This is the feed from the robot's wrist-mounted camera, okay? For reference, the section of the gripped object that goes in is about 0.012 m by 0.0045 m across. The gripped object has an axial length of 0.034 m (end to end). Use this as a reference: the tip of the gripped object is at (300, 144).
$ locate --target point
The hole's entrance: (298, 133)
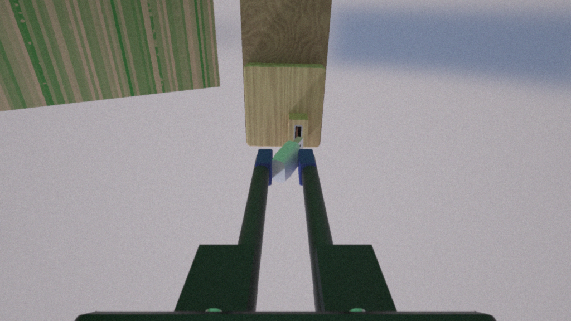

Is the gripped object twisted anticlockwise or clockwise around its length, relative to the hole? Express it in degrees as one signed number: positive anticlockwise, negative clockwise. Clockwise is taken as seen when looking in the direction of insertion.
1
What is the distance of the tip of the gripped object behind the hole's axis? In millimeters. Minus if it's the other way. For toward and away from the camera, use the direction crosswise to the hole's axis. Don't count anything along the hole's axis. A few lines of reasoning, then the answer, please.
Tip at (300, 144), hole at (298, 133)
Gap along the axis ≈ 38.0 mm
Pushed straight in, it lands at (298, 124)
Its miss has a component of 8.3 px toward the viewer
Scale that way ≈ 1.17 px/mm
Offset = 8.3 / 1.17 = 7.1 mm
Answer: -7.1
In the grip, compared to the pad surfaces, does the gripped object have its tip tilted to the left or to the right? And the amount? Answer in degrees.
right, 25°
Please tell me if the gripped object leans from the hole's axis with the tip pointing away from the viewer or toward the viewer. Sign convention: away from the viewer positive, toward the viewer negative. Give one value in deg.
-4
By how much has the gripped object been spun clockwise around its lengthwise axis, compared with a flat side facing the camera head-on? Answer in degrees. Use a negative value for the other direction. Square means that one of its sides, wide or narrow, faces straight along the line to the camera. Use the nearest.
-33
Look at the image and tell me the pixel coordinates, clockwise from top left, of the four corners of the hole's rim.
(295, 126), (301, 126), (300, 140), (294, 140)
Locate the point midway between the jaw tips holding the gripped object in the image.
(285, 159)
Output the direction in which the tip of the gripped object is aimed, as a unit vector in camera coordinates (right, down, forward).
[0.43, -0.51, 0.74]
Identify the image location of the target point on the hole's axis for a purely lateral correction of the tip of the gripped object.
(300, 153)
